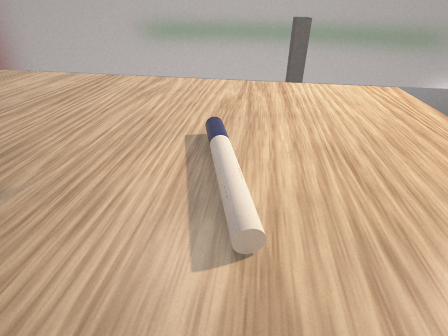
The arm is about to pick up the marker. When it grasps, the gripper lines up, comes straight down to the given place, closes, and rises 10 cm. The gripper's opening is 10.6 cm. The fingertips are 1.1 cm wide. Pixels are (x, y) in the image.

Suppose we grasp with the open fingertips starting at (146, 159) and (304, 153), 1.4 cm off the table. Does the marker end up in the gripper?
No
